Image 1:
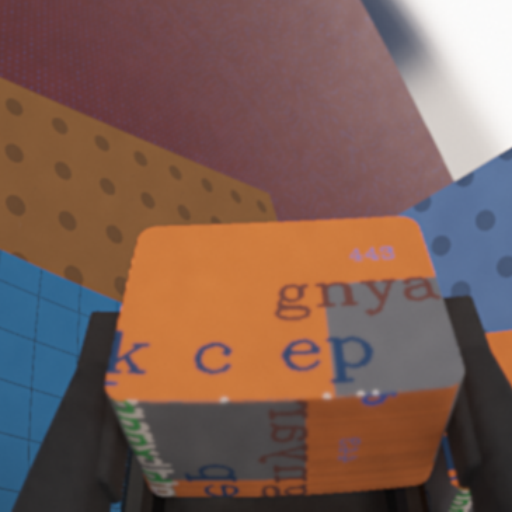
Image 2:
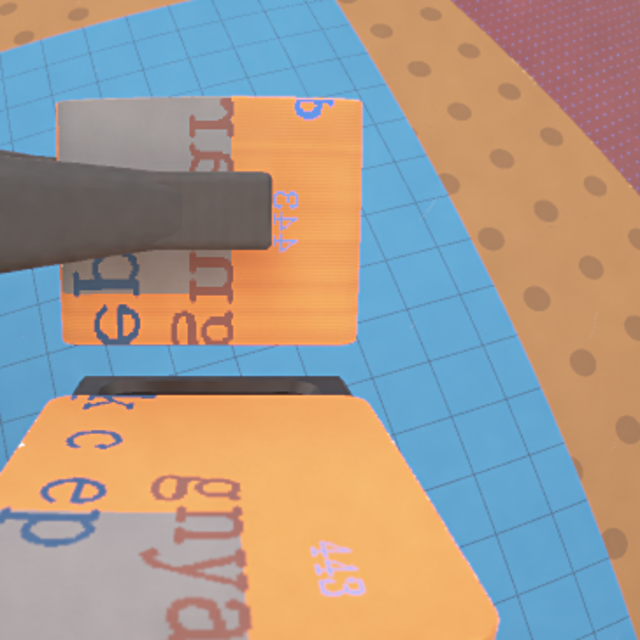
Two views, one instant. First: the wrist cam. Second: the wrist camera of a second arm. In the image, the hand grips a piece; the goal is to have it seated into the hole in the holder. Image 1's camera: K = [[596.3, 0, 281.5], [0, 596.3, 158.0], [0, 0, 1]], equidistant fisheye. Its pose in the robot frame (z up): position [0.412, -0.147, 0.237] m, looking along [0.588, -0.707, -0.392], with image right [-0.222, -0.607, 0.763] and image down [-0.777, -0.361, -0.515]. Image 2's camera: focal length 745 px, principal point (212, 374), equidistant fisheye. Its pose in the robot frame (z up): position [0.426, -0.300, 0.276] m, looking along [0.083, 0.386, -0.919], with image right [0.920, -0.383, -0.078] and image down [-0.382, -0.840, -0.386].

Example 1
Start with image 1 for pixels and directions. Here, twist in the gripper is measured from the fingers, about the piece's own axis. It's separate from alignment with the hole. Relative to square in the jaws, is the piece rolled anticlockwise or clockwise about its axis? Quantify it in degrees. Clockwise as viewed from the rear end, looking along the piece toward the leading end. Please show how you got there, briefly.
Across its leading end, its midline runs from (156, 409) to (415, 397)
Square in the fingers, that would run from (156, 409) to (415, 397)
So it's rolled about 0°
So: 0°
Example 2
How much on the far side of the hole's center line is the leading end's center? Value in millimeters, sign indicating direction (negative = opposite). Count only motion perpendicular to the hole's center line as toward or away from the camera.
0.1
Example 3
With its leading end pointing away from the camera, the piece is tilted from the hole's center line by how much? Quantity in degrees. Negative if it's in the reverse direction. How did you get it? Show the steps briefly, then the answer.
If it were straight, the piece would be seen about 34° from end-on
It's seen about 34° from end-on
Its rear end leans 34 - 34 = 0°
So: 0
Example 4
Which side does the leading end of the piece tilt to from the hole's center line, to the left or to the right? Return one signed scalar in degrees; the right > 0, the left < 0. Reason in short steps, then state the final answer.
Leading end at (286, 407)
30 mm back along its center line: (281, 306)
If it were straight, that would be at (281, 306)
The difference has a component of 0.1 px to the left
At about 6.14 px/mm, that's 0.1 / 6.14 = 0.0 mm
Its rear end leans asin(0.0 / 30) = 0° that way
So: 0
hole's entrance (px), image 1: (272, 459)
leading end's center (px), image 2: (209, 308)
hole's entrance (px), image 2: (209, 426)
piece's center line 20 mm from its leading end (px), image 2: (209, 185)
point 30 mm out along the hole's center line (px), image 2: (208, 256)
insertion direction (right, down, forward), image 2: [0.00, 0.96, 0.27]
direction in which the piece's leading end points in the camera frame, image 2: [0.00, 0.96, 0.27]
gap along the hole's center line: 21.9 mm
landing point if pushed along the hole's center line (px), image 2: (209, 433)
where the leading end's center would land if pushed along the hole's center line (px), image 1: (288, 458)
